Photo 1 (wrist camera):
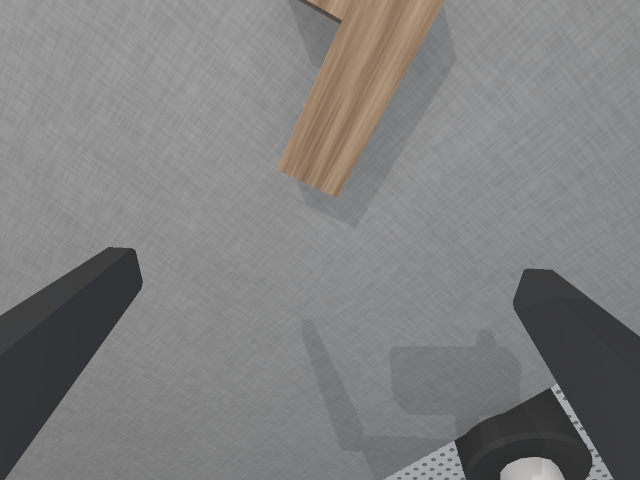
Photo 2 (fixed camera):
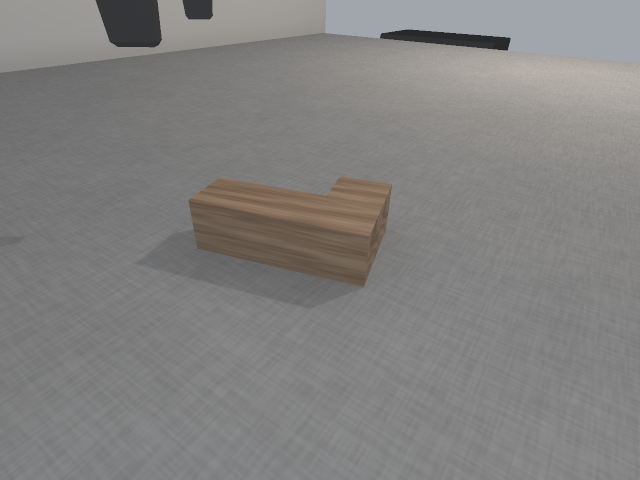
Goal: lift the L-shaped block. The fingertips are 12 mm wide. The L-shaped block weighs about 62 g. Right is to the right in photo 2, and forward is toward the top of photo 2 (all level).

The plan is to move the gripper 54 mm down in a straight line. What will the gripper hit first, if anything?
Nothing
